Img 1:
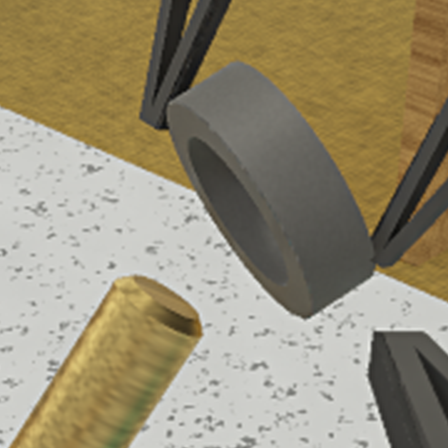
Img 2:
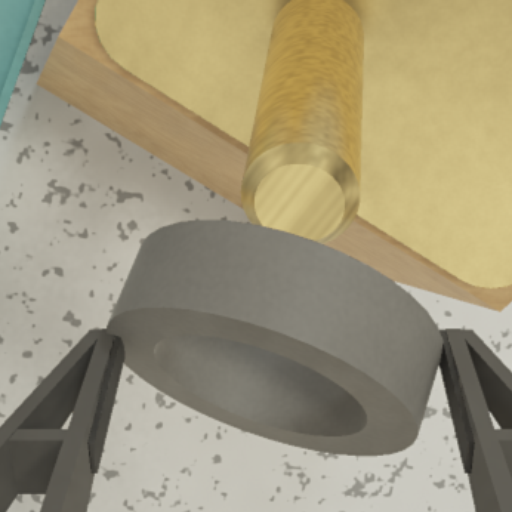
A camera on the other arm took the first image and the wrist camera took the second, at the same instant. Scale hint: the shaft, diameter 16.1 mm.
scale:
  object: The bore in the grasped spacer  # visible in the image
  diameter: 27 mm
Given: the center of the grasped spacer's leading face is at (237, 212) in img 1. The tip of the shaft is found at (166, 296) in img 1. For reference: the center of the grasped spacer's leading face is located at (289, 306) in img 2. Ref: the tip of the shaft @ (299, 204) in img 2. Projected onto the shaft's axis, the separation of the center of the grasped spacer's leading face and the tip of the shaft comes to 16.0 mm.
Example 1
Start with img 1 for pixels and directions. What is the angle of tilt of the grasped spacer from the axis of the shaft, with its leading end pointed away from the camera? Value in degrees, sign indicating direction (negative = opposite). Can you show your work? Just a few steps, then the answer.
If it were straight, the grasped spacer would be seen about 80° from end-on
It's seen about 102° from end-on
Its rear end leans 102 - 80 = 22° away from the camera, so its leading end points toward the camera
Answer: -22

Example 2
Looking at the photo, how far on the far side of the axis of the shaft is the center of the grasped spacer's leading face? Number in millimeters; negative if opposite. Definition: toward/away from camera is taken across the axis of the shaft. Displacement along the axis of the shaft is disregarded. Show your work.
Img 1: leading end at (237, 212), shaft at (166, 296)
Img 2: leading end at (289, 306), shaft at (299, 204)
Let g be the gap along the axis, d the offset away from img 1's camera, and s the offset to the right in img 1
s ≈ 2.0 mm
In img 1 it looks 16.7 mm out along the axis: 0.97 g + 0.23 d = 16.7
In img 2 it looks 12.6 mm out along the axis: 0.51 g + 0.78 d + 0.36 s = 12.6
Solving: g = 16.1 mm, d = 4.7 mm
Answer: 4.7

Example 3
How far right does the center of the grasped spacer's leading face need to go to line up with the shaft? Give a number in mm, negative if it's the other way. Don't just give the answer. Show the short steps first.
Leading end at (237, 212), shaft at (166, 296)
Gap along the axis ≈ 16.0 mm
Pushed straight on, it lands at (180, 298)
Its miss has a component of 13.1 px right
Scale that way ≈ 6.48 px/mm
Offset = 13.1 / 6.48 = 2.0 mm
Answer: -2.0

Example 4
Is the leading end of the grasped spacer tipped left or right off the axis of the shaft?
Left

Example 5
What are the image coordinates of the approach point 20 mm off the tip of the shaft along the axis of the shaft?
(237, 187)

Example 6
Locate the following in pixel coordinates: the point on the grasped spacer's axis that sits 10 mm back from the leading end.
(291, 176)

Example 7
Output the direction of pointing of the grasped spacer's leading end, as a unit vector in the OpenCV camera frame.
[-0.84, 0.54, -0.06]

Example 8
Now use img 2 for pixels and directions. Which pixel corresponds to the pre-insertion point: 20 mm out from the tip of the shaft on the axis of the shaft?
(289, 291)

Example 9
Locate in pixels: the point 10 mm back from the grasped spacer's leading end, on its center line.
(263, 378)

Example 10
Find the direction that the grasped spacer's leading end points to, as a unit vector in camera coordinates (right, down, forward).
[0.32, -0.88, 0.35]

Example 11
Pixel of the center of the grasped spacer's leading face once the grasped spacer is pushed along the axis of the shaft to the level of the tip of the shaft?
(296, 236)

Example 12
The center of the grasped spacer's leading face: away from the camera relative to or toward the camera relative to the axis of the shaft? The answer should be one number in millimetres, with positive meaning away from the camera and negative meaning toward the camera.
5.1

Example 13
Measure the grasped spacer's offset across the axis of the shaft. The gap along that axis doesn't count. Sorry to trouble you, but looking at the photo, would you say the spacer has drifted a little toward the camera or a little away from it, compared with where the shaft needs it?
away

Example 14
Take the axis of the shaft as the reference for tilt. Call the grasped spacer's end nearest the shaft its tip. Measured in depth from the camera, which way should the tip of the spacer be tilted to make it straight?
Away from the camera

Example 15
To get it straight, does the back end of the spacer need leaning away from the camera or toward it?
Toward the camera
